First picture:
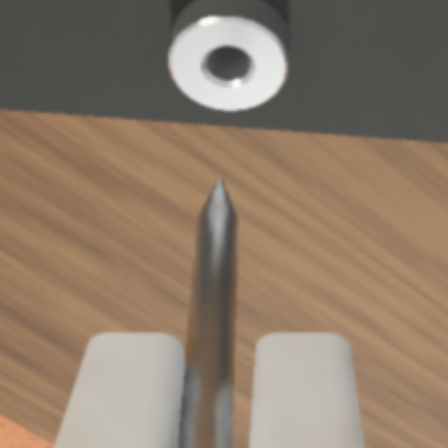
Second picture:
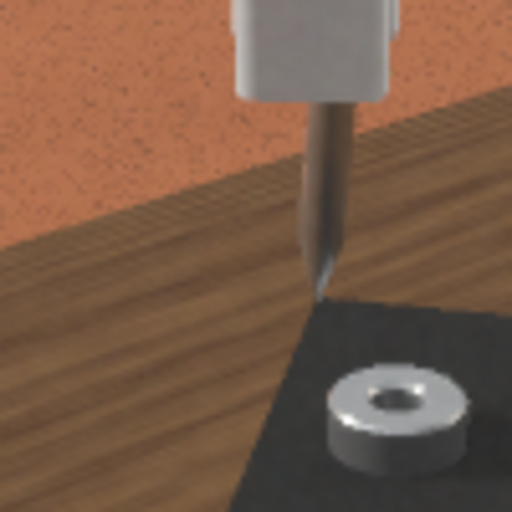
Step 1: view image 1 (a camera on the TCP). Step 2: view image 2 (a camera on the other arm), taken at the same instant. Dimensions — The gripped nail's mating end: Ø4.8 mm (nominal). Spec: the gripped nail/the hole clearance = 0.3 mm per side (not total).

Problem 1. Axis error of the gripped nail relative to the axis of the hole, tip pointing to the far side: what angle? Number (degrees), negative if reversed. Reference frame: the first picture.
4.8
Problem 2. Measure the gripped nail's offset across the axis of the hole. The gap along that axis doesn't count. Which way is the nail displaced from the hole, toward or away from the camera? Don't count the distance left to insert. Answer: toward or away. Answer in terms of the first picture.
away
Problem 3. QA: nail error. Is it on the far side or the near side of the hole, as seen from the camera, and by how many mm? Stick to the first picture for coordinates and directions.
Far side, 8.1 mm
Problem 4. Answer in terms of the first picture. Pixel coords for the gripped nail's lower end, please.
(219, 181)
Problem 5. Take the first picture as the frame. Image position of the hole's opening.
(228, 66)
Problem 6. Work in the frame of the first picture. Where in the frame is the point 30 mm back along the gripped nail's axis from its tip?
(207, 393)
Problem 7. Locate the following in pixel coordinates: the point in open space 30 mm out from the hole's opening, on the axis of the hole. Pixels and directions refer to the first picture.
(204, 263)
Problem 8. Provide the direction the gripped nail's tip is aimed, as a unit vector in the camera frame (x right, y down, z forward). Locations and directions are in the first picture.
[-0.05, -0.48, 0.88]
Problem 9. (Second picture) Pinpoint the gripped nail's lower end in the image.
(317, 297)
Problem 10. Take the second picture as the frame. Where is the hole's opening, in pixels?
(397, 396)
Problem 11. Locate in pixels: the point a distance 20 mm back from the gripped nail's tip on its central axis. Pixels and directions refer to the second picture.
(331, 118)
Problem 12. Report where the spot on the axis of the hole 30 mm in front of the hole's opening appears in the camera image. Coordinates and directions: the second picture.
(398, 123)
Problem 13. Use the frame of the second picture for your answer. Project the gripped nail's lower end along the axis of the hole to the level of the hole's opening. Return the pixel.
(317, 390)
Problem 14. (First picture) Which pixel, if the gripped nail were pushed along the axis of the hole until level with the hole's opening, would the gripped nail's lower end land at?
(227, 119)
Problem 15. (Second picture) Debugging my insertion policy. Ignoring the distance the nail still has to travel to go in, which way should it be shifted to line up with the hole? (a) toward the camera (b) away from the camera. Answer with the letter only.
a
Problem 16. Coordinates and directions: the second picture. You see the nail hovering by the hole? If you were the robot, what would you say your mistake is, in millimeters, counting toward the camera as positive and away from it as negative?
-1.1 mm
